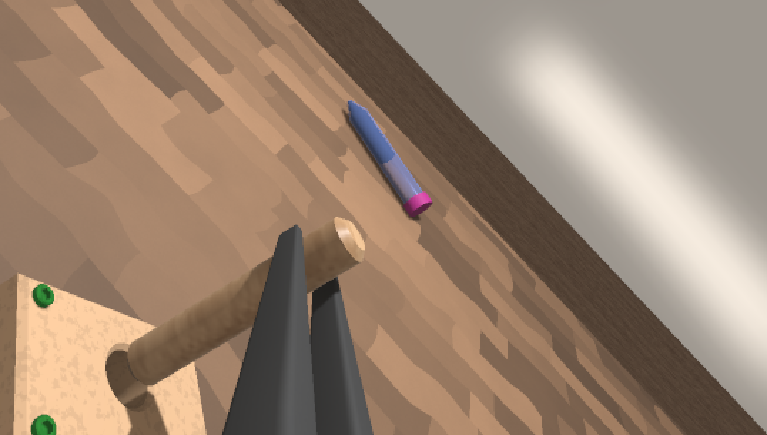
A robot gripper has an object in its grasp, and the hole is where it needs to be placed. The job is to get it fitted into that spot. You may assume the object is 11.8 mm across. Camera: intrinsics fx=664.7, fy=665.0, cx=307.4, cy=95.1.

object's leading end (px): [138, 366]
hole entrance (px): [130, 376]
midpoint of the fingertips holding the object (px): [307, 250]
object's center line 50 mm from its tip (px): [298, 269]
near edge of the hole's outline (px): [114, 386]
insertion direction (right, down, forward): [-0.81, 0.54, 0.20]
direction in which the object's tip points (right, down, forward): [-0.81, 0.54, 0.20]
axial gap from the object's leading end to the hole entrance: 3 mm
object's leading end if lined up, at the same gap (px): [139, 371]
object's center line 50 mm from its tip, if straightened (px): [298, 269]
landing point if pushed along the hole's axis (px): [129, 371]
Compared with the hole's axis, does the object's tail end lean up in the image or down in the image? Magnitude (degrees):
0.0°
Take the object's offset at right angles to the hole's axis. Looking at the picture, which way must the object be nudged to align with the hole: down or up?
Down
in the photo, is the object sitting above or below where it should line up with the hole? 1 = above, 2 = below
1
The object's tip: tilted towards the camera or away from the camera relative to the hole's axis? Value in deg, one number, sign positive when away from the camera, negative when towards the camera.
0.0
